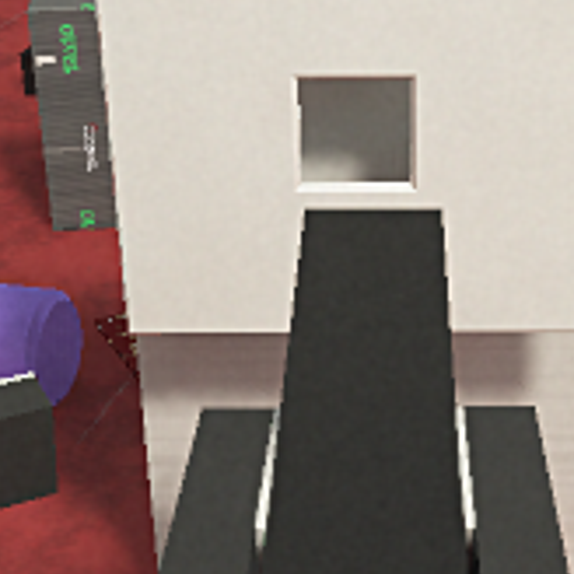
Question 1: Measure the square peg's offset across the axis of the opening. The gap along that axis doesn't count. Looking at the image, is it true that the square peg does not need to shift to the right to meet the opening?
Yes
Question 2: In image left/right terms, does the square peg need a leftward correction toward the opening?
Yes
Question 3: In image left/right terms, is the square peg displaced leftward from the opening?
No
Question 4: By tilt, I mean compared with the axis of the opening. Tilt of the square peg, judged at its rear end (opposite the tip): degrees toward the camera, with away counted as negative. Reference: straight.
-2°
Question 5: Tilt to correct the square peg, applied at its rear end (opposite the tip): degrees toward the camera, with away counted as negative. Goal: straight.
2°
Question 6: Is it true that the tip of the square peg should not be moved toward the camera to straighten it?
Yes
